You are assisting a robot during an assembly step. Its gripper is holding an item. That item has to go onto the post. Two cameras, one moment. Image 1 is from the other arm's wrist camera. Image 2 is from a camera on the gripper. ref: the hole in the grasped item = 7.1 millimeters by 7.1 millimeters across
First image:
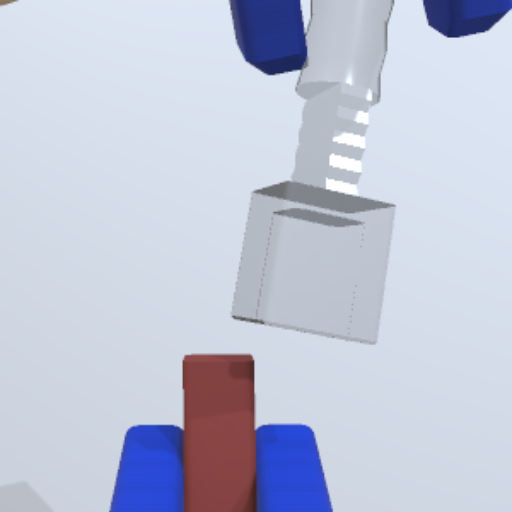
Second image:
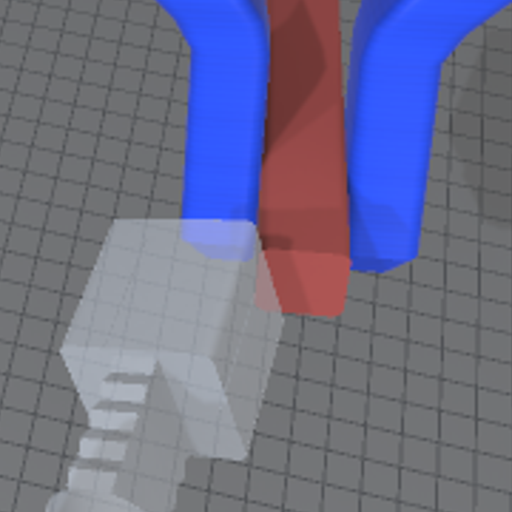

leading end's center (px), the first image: [300, 331]
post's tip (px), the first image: [218, 357]
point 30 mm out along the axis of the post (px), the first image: [213, 48]
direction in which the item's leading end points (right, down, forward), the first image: [-0.18, 0.97, -0.19]
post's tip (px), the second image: [301, 283]
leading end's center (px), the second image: [199, 269]
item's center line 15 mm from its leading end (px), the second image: [142, 434]
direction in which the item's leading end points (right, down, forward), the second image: [0.37, -0.64, 0.67]
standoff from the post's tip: 2.6 mm
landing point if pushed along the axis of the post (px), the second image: [201, 244]
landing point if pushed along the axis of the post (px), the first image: [301, 360]
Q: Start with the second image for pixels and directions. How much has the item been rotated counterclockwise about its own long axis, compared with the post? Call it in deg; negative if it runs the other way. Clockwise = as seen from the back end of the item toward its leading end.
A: 16
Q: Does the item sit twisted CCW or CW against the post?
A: It sits twisted 16° CCW.
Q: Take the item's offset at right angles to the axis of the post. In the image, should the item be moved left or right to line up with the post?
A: Right
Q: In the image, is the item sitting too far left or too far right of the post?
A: Left
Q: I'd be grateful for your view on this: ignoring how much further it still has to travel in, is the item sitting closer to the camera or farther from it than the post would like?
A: closer
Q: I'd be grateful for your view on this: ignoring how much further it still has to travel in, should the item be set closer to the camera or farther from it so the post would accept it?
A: farther
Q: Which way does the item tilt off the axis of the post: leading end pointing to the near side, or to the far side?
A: near side
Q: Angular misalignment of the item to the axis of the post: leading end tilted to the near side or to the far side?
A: near side
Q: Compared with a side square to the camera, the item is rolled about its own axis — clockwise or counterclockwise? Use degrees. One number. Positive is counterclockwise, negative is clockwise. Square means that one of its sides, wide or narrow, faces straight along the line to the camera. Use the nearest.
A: 27
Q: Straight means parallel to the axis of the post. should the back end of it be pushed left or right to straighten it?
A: right
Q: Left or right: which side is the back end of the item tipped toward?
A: Left
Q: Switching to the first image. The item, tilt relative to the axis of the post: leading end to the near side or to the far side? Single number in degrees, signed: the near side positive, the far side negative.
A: 4
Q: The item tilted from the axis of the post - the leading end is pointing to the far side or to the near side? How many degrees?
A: near side, 4°
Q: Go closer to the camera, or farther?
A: Farther.
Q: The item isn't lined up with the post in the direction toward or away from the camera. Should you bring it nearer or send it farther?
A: Farther
